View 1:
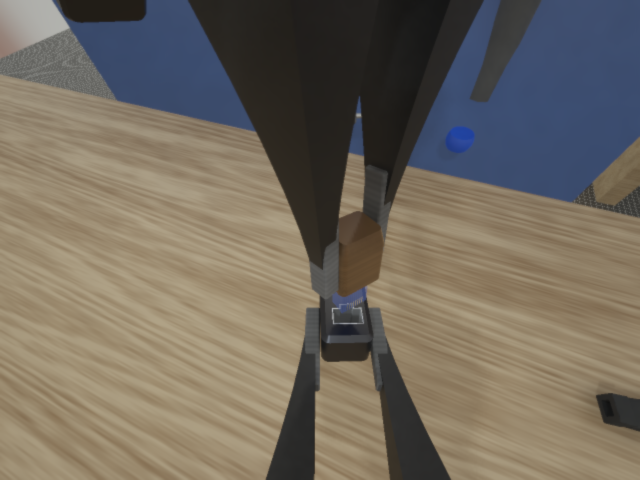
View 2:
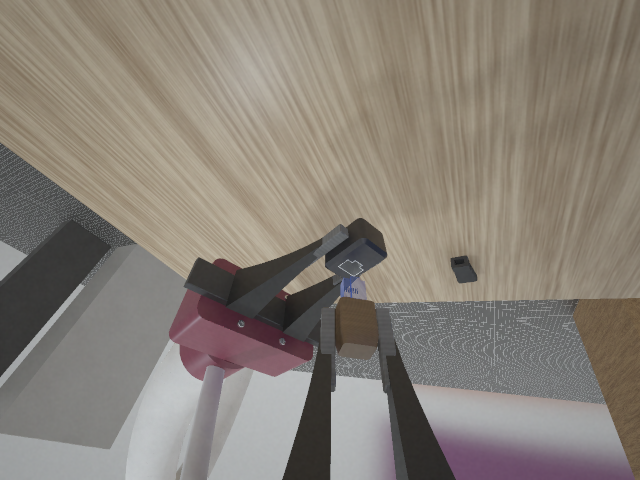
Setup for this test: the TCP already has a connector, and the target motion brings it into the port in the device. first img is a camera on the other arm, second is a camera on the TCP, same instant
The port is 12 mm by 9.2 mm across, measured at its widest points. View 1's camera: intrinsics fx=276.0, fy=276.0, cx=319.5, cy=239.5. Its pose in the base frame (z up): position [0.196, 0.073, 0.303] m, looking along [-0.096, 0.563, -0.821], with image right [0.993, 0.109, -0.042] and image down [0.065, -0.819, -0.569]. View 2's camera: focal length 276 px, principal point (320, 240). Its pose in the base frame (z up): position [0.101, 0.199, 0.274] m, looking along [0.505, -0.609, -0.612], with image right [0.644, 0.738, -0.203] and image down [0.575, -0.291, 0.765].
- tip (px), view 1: (349, 301)
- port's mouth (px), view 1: (347, 315)
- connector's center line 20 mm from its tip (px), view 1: (350, 266)
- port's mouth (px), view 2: (350, 268)
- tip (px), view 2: (352, 282)
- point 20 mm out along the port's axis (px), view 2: (353, 298)
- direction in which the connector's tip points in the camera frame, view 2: [0.04, -0.66, 0.75]
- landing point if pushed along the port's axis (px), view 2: (351, 268)
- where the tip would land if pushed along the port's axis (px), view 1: (347, 315)

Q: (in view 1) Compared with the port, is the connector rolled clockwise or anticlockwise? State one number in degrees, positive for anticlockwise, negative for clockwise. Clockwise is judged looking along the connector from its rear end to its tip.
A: 30

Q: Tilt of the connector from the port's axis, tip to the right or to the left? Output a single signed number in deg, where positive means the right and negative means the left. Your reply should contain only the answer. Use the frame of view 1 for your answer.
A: 2

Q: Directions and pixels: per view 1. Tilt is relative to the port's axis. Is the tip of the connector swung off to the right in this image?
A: Yes.
